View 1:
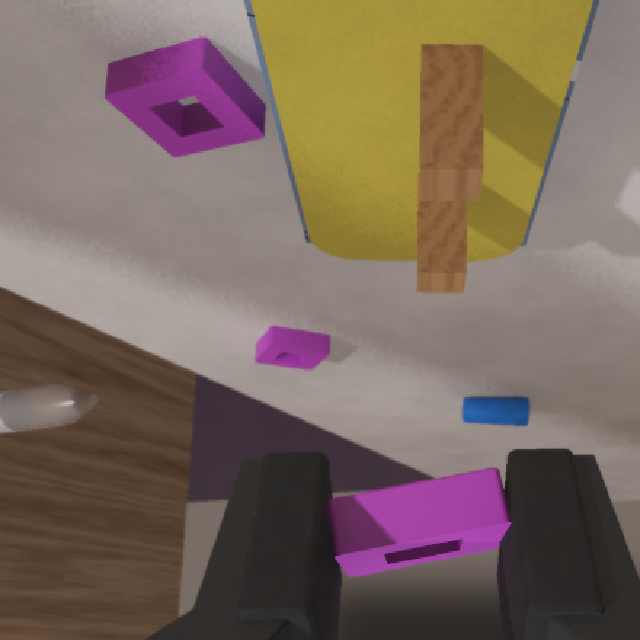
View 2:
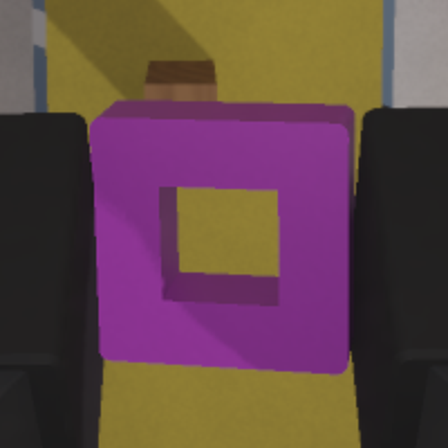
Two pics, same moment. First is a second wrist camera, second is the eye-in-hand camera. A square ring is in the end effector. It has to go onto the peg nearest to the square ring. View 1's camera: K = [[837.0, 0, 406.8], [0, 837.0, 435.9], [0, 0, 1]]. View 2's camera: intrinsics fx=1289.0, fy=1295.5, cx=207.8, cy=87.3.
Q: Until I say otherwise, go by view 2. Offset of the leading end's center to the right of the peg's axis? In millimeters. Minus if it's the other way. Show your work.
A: Leading end at (233, 220), peg at (180, 119)
Gap along the axis ≈ 47.3 mm
Pushed straight on, it lands at (220, 120)
Its miss has a component of 39.8 px to the right
Scale that way ≈ 7.93 px/mm
Offset = 39.8 / 7.93 = 5.0 mm
So: 5.0
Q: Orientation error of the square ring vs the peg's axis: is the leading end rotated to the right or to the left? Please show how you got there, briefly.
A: Leading end at (233, 220)
10 mm back along its center line: (212, 258)
If it were straight, that would be at (237, 252)
The difference has a component of 24.3 px to the left
At about 12.12 px/mm, that's 24.3 / 12.12 = 2.0 mm
Its rear end leans asin(2.0 / 10) = 12° that way, so its leading end points to the right
So: Right
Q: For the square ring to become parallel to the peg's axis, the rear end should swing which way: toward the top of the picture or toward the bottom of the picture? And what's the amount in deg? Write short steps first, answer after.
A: Leading end at (233, 220)
10 mm back along its center line: (212, 258)
If it were straight, that would be at (237, 252)
The difference has a component of 6.2 px toward the bottom of the picture
At about 11.76 px/mm, that's 6.2 / 11.76 = 0.5 mm
Its rear end leans asin(0.5 / 10) = 3° that way, so its leading end points toward the top of the picture
So: 3° up
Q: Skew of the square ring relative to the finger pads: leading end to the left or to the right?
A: Right
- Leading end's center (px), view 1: (413, 500)
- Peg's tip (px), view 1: (450, 185)
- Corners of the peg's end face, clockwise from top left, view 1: (420, 168), (483, 168), (478, 201), (419, 200)
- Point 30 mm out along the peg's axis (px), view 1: (450, 379)
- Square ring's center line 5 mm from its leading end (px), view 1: (420, 536)
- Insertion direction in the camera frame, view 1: [0.01, -0.97, 0.23]
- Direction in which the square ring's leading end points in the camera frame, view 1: [-0.19, -0.94, 0.28]
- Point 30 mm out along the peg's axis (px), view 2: (178, 175)
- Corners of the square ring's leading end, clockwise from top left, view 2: (110, 98), (355, 104), (354, 341), (119, 328)
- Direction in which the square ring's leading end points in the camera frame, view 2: [0.19, -0.21, 0.96]
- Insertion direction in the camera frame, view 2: [-0.01, -0.16, 0.99]
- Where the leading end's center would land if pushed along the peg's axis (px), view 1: (416, 184)
